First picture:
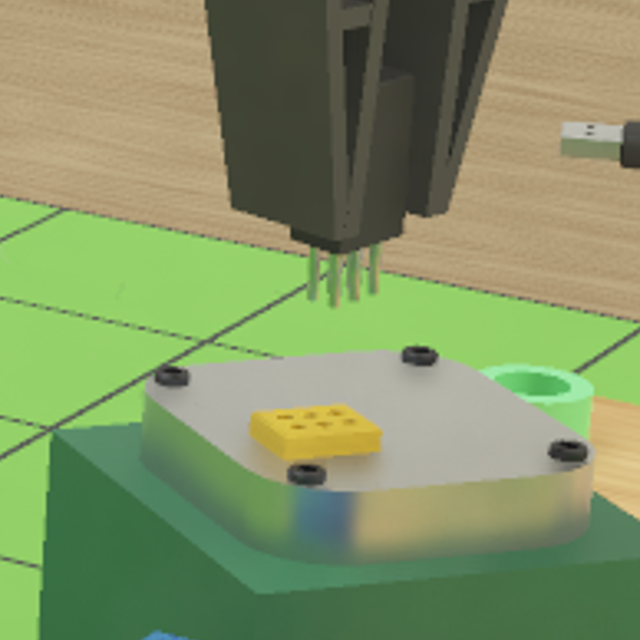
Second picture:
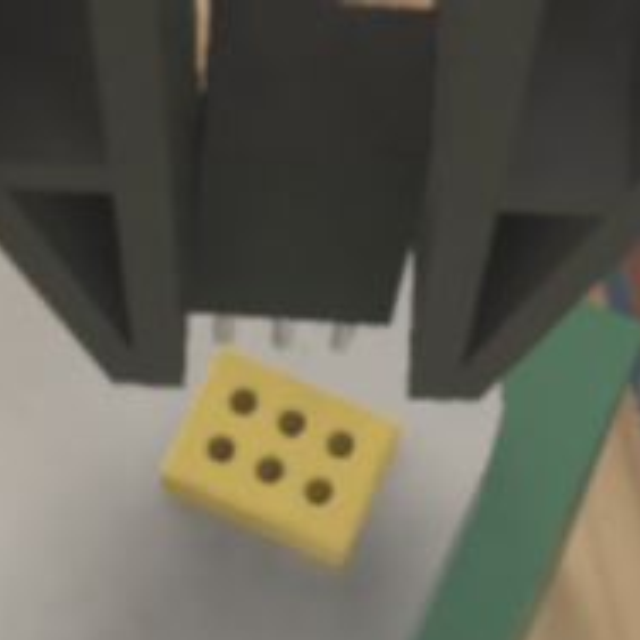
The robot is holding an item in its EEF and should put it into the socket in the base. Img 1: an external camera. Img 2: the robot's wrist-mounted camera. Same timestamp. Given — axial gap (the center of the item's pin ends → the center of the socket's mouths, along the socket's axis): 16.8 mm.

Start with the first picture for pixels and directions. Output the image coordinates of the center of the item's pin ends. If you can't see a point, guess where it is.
[342, 296]
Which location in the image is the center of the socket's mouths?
[316, 419]
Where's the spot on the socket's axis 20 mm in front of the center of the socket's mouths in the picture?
[329, 267]
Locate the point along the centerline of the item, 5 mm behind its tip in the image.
[345, 258]
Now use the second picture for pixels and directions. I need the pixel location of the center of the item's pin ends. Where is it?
[283, 311]
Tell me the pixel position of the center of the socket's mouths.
[281, 446]
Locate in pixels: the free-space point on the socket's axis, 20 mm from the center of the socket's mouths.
[285, 327]
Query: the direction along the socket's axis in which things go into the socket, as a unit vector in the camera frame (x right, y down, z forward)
[-0.01, 0.14, 0.99]
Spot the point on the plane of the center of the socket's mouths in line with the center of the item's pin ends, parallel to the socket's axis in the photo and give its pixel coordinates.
[280, 412]
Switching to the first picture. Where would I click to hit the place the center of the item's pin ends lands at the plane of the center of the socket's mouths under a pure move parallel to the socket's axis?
[331, 423]
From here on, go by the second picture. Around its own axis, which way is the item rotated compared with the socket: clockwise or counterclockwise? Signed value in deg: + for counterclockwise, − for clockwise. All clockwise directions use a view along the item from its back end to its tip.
22
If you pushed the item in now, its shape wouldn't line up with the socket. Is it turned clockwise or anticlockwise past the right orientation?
It's turned anticlockwise past it.
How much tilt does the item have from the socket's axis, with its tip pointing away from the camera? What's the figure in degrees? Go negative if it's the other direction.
-1
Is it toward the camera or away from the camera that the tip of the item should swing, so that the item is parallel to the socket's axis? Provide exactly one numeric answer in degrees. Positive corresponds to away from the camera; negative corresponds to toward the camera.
1
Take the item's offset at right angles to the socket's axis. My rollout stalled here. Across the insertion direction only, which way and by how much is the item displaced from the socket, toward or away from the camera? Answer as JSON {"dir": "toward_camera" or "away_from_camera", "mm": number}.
{"dir": "away_from_camera", "mm": 2}
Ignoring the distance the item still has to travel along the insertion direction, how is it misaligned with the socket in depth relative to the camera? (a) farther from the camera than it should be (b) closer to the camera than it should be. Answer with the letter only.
a
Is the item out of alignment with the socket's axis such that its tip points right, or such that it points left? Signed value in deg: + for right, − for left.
-3
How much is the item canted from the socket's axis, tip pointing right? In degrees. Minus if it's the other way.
-3
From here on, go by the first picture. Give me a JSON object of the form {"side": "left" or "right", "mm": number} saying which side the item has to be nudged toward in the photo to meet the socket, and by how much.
{"side": "left", "mm": 2}
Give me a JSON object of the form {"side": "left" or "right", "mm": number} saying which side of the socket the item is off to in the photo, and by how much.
{"side": "right", "mm": 2}
